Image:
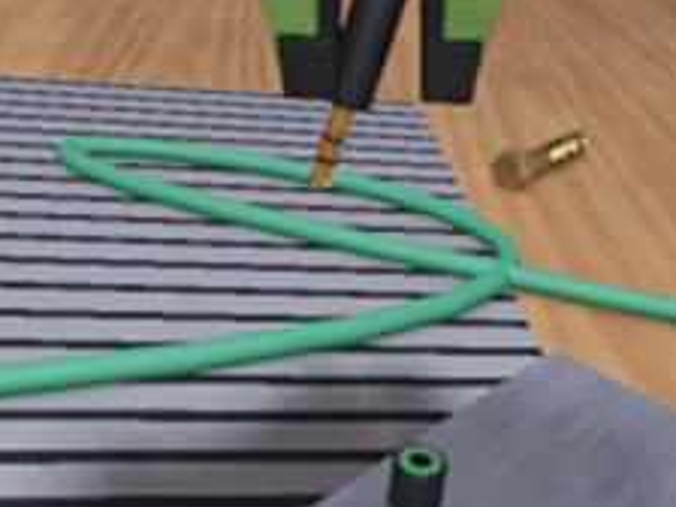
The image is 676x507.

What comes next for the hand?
Tilt the grasped connector's top 11.6° left, pivoting on its tip. Shift the grasped connector 20.8 mm right and 7.9 mm towards the camera. Then push it straight in.
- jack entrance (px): x=420, y=460
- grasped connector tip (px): x=318, y=184
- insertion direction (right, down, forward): [-0.12, 0.94, 0.31]
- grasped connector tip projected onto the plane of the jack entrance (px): x=295, y=415
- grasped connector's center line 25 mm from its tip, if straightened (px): x=334, y=26
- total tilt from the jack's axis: 11.6°
